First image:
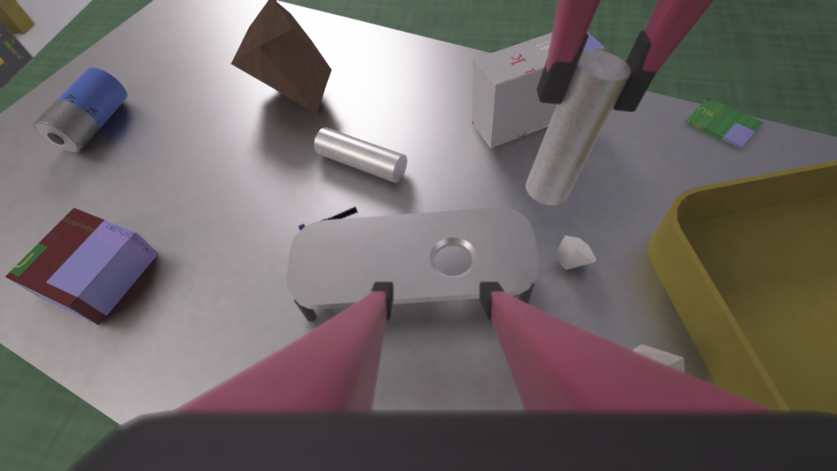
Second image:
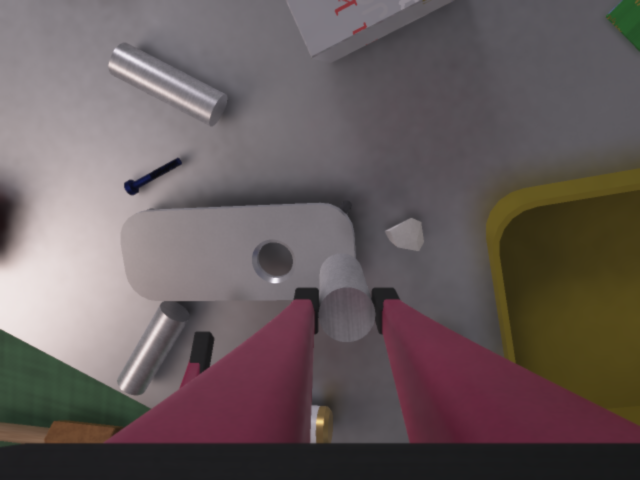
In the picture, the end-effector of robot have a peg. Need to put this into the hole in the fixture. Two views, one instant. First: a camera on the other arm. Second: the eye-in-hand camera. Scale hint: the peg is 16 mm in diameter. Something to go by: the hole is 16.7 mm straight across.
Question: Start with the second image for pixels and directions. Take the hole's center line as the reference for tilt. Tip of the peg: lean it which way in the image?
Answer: Right
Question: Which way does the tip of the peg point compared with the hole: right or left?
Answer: Left
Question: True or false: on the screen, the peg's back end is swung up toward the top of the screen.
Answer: True
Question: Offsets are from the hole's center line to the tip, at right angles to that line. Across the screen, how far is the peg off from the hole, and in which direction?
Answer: 35.4 mm to the right
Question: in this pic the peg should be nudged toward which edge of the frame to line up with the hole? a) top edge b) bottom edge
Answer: b
